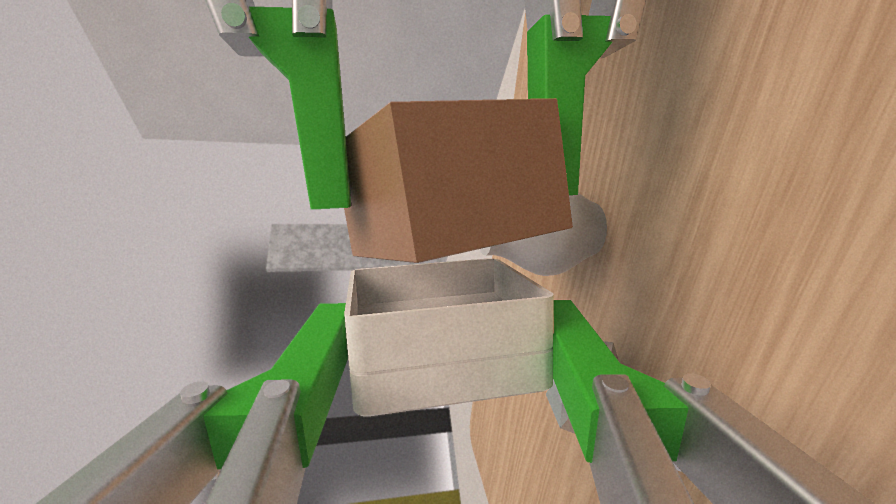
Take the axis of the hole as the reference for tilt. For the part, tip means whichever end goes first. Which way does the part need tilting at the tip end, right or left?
Left
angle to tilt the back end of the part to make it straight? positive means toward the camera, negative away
+4°
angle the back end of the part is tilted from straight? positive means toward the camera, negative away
-4°
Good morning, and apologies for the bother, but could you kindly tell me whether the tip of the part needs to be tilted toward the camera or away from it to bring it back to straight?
Away
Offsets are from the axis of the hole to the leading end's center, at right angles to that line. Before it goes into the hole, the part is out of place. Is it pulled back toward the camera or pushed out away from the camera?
Pulled back
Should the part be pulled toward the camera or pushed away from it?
pushed
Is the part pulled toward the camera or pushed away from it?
pulled
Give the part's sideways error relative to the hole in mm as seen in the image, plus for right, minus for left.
+5.0 mm
